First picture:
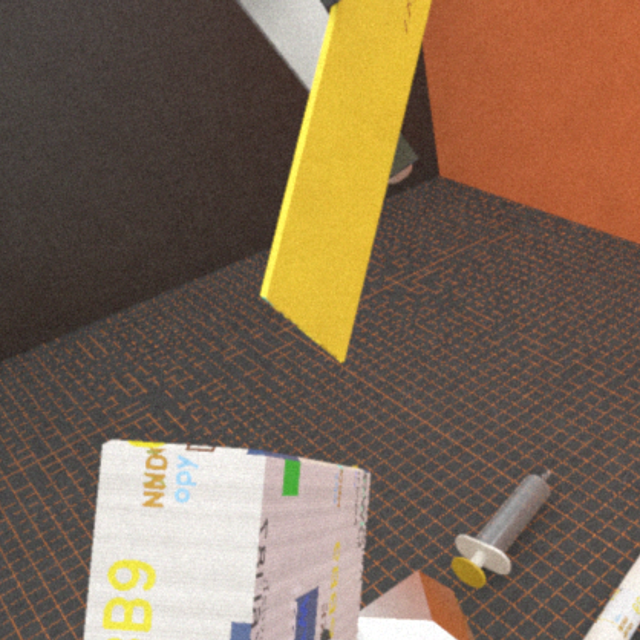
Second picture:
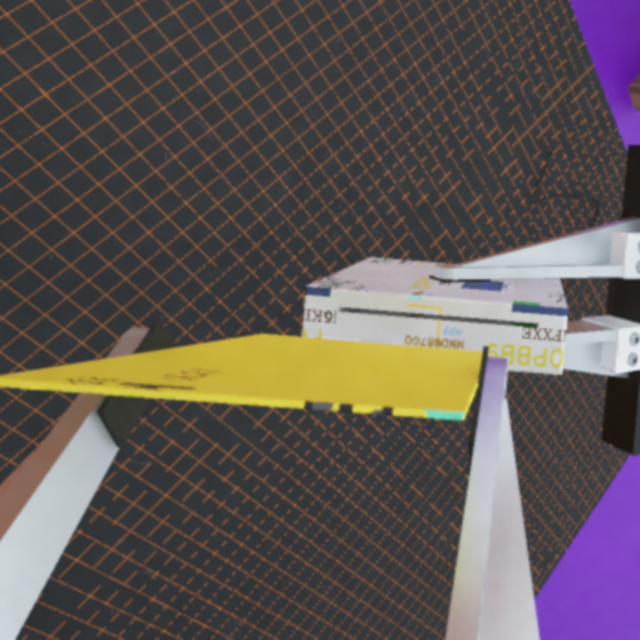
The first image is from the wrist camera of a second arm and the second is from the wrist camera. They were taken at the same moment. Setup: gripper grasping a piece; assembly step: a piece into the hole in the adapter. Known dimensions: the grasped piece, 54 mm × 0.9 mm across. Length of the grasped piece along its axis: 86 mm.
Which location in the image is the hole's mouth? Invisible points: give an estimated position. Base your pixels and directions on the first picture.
(300, 461)
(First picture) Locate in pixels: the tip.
(310, 336)
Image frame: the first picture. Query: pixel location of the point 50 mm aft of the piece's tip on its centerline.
(374, 74)
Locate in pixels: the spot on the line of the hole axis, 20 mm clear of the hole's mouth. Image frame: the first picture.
(310, 340)
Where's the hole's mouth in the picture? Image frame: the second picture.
(439, 317)
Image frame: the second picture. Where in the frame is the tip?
(377, 344)
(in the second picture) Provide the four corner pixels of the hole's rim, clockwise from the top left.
(342, 306), (535, 322), (534, 327), (341, 312)
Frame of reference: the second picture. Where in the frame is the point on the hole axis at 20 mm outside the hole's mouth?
(427, 333)
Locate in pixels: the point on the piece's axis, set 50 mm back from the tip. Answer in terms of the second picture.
(317, 366)
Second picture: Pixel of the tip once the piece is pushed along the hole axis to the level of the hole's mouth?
(396, 325)
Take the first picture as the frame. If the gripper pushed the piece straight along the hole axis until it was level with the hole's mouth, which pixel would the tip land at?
(300, 462)
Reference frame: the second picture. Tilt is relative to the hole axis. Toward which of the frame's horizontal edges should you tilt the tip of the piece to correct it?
Toward the top edge
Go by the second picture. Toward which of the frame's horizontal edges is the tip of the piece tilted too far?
Toward the bottom edge
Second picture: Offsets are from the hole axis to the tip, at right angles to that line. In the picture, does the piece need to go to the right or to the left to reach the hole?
It needs to go to the right.
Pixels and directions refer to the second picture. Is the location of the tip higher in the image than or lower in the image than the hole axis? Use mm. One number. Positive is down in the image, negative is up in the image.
2
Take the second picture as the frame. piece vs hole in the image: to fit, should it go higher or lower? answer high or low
high
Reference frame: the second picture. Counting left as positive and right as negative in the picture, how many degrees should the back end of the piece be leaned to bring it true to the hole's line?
2°
